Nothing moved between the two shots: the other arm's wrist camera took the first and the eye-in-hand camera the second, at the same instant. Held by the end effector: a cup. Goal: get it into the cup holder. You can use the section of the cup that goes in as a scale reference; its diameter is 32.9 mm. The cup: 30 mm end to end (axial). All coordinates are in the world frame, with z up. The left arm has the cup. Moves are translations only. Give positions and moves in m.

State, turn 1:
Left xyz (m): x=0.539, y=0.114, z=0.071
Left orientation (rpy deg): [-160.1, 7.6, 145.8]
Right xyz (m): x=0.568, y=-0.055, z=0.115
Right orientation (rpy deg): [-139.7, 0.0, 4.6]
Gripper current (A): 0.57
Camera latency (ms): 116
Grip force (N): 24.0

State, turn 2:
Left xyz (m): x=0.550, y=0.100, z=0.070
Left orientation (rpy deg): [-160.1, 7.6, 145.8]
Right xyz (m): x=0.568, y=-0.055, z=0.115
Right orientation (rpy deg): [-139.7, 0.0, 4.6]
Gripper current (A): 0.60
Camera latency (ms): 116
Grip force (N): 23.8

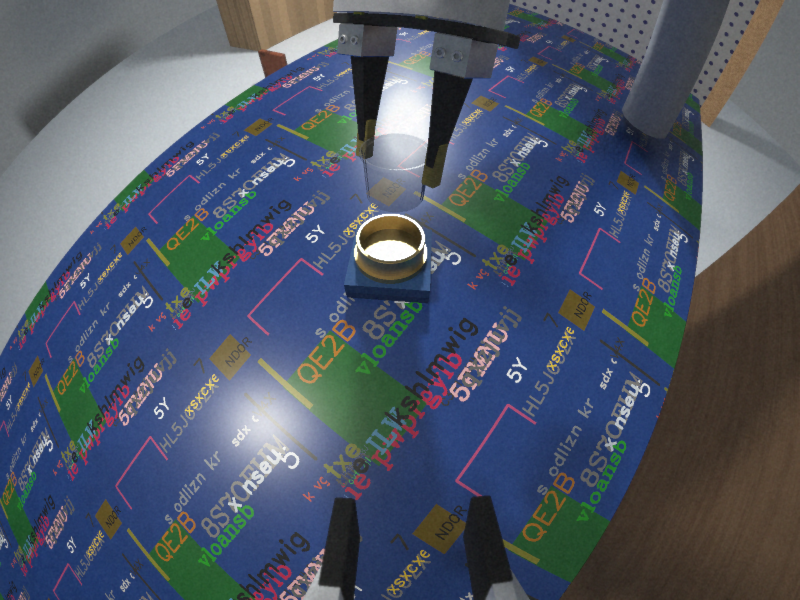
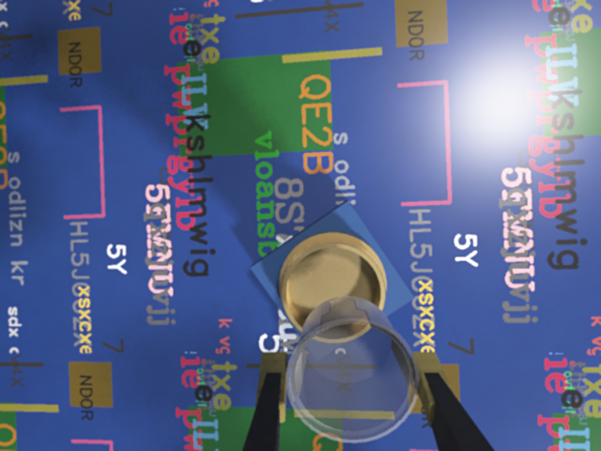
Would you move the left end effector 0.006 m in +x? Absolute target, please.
x=0.556, y=0.100, z=0.070
